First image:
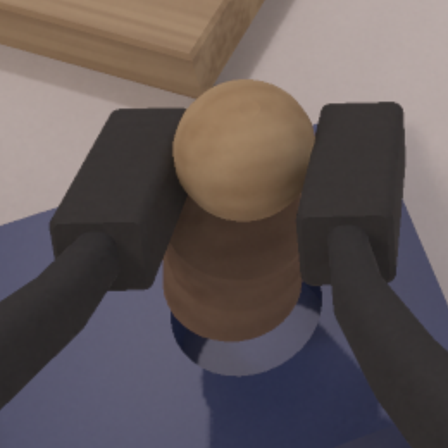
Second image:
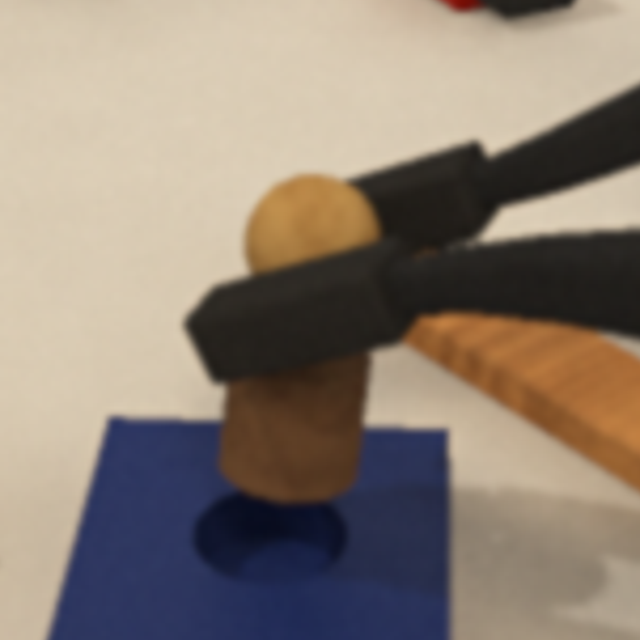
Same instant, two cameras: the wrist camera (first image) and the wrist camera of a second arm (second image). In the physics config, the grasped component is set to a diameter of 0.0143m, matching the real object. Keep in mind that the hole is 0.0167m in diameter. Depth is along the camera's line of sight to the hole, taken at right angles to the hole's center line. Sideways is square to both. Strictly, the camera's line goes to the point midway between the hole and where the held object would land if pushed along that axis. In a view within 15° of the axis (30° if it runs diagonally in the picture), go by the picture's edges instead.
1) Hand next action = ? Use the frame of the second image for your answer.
Tilt the grasped component's tail end 5 degrees left and 11 degrees closer to the camera, pivoting on its lower end. Move the grasped component 1.8 mm left. Then slide it straight in.
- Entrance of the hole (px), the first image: (246, 305)
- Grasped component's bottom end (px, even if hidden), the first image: (232, 281)
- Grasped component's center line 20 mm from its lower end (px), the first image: (243, 174)
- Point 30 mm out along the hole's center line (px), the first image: (197, 148)
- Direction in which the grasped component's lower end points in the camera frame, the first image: [-0.19, 0.65, 0.74]
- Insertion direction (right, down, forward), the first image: [0.01, 0.66, 0.75]
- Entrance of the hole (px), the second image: (270, 534)
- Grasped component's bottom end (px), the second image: (287, 472)
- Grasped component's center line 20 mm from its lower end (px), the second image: (307, 285)
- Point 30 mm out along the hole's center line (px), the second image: (269, 286)
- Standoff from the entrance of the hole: 8.8 mm
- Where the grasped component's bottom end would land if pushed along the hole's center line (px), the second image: (287, 538)
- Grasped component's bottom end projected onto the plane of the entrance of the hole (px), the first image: (245, 321)
